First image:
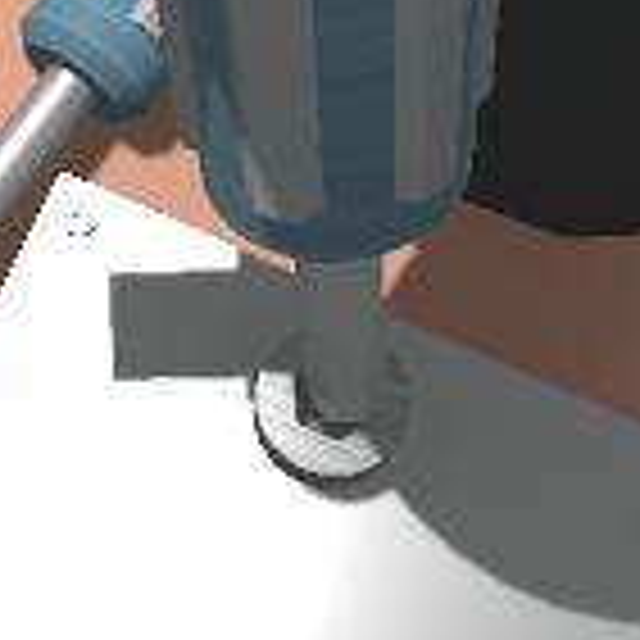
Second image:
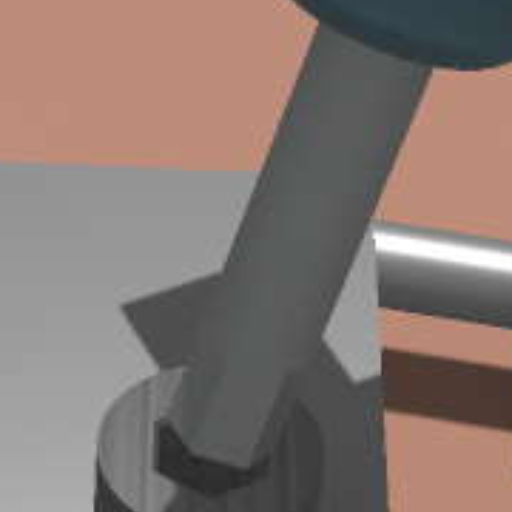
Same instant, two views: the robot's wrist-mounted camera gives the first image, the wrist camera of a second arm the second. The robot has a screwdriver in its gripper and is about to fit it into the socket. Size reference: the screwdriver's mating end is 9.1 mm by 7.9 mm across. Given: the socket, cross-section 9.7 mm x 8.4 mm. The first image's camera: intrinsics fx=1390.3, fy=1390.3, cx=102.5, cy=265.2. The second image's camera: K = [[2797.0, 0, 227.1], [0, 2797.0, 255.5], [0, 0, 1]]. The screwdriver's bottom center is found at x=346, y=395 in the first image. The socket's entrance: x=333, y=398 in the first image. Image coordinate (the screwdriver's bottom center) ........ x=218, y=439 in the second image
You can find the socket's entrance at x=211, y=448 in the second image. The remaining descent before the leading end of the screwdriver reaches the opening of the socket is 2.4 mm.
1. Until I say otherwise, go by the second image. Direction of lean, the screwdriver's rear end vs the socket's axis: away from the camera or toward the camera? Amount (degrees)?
15° away
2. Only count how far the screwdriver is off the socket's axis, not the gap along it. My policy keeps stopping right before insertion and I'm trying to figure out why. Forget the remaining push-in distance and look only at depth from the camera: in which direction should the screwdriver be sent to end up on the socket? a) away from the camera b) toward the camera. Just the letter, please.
a
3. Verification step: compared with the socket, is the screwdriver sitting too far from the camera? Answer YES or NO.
NO
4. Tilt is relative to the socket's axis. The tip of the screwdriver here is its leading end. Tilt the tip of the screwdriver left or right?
Right
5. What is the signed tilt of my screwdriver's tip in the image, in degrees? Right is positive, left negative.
-15°
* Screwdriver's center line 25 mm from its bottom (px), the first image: x=339, y=269
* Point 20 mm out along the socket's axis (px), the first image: x=349, y=360
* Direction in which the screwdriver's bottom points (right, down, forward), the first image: [0.16, 0.60, 0.79]
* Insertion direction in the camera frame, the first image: [0.07, 0.29, 0.95]
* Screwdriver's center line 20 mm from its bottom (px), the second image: x=302, y=229
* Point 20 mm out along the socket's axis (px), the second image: x=225, y=269
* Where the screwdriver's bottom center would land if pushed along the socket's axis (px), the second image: x=216, y=459
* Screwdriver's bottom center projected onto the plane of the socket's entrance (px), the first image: x=344, y=399
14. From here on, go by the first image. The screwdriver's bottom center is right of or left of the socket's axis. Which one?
Right
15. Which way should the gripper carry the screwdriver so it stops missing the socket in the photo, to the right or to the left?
It should carry it to the left.
